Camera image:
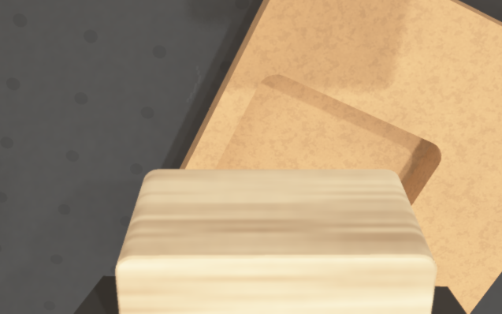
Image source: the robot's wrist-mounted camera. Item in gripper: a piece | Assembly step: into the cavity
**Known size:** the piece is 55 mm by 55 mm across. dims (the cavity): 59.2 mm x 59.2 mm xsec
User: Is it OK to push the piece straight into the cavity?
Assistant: Not yet. Twist the piece 25° clockwise, as seen from its back end. Move the piece 13.1 mm right and 7.2 mm to the far side. Then push it straight in.
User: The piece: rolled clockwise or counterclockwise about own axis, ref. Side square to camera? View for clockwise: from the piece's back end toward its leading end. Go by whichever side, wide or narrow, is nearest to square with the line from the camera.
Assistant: clockwise
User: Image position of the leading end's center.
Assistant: (270, 273)
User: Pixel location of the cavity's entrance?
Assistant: (312, 191)
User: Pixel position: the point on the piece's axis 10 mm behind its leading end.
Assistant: (271, 304)
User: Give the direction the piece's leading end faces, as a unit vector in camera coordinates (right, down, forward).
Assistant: [-0.02, -0.37, 0.93]
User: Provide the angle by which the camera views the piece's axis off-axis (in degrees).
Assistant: 39
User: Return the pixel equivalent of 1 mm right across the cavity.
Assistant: 3.3
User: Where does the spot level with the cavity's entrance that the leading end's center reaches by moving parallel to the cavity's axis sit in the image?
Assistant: (266, 175)
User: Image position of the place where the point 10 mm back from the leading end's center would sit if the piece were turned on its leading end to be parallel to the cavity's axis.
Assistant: (271, 304)
